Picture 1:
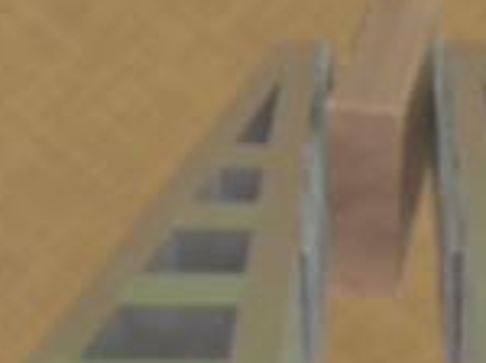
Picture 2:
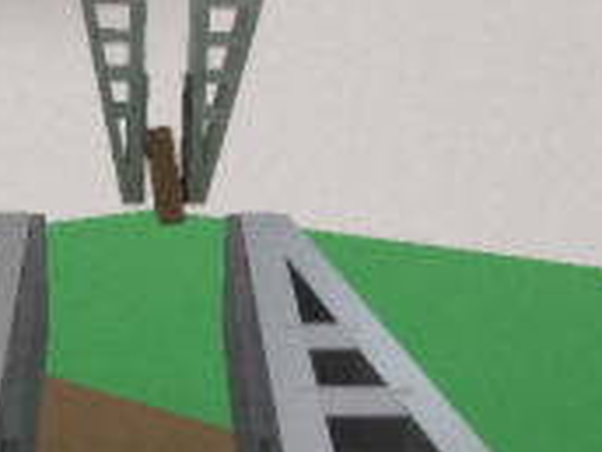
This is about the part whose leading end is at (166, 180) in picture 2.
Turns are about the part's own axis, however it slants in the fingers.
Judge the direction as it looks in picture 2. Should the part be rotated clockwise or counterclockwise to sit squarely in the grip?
clockwise

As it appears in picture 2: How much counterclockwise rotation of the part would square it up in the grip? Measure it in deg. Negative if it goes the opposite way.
-10

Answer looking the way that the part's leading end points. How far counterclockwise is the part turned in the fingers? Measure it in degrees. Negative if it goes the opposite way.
-10

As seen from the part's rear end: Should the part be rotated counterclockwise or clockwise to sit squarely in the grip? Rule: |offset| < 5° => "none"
counterclockwise
